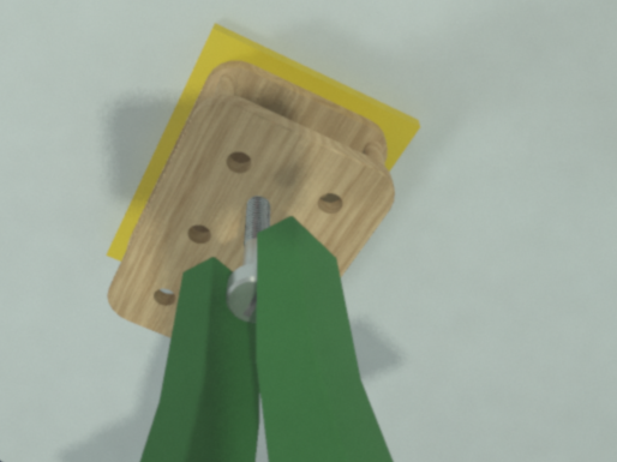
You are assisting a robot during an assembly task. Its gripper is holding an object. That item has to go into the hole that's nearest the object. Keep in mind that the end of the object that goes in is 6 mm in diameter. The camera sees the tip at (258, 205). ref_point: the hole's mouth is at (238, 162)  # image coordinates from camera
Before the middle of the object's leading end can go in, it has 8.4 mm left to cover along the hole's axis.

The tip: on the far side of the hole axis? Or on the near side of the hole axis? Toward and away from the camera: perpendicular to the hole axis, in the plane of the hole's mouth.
far side
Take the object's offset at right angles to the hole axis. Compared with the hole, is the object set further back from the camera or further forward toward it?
Further back
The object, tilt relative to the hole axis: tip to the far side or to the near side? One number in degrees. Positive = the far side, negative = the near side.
+4.7
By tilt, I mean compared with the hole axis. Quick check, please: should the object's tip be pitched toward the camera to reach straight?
Yes
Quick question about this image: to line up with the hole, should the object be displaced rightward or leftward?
It should be displaced leftward.
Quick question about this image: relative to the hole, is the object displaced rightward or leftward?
It's displaced rightward.
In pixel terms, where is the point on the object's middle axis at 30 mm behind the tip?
(255, 283)
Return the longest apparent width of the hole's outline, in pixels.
26 px
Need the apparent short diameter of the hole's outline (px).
21 px
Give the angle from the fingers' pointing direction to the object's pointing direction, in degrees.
13.3 deg
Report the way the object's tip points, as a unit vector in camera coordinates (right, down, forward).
[0.02, -0.38, 0.92]
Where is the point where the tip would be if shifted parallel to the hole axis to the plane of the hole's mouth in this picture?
(261, 186)
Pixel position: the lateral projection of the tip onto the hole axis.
(234, 180)
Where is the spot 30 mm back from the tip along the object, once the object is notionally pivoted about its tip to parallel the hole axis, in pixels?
(245, 291)
